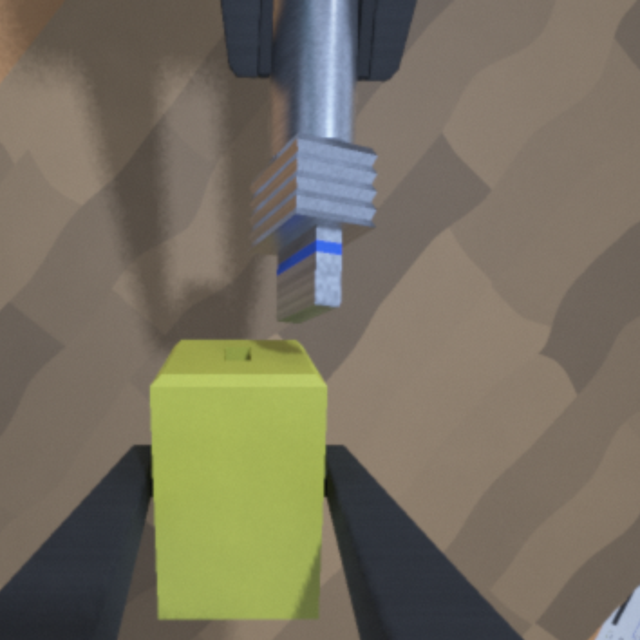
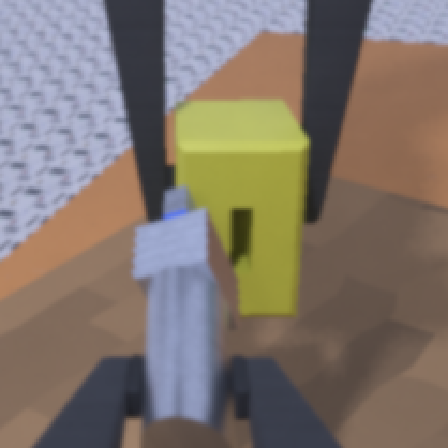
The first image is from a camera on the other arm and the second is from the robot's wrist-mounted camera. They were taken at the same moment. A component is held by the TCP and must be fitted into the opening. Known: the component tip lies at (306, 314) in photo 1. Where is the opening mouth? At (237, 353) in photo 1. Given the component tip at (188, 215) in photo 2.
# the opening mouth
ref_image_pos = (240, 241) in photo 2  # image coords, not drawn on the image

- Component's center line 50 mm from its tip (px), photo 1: (311, 59)
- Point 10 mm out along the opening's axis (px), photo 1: (237, 305)
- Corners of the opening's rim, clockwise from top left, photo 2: (231, 208), (253, 207), (250, 273), (229, 273)
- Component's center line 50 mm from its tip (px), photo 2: (188, 383)
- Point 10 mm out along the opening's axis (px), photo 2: (244, 257)
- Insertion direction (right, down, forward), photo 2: [-0.02, -0.46, 0.89]
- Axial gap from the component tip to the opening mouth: 9.2 mm
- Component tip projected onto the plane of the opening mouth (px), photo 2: (187, 202)
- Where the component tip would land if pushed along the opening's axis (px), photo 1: (305, 362)

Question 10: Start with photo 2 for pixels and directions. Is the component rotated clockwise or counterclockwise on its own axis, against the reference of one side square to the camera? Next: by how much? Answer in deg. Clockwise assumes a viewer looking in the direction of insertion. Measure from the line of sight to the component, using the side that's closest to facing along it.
Counterclockwise, 20°

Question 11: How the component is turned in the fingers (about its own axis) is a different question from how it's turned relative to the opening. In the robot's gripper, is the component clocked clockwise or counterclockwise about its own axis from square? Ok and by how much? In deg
Counterclockwise, 20°

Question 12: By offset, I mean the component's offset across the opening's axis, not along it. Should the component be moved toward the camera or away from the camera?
away from the camera

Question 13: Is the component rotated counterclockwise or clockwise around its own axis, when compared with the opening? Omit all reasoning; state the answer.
Counterclockwise

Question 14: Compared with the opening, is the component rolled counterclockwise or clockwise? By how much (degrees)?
Counterclockwise, 20°

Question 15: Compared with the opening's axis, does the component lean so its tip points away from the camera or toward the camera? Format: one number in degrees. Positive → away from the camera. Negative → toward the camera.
-18

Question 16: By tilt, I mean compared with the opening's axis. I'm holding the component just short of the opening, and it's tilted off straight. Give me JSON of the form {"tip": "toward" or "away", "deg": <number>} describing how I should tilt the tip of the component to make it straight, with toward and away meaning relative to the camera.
{"tip": "away", "deg": 18}

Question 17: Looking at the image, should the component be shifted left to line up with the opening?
No

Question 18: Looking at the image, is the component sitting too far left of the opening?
Yes

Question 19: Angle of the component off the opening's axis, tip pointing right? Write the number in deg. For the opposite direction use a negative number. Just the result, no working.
4
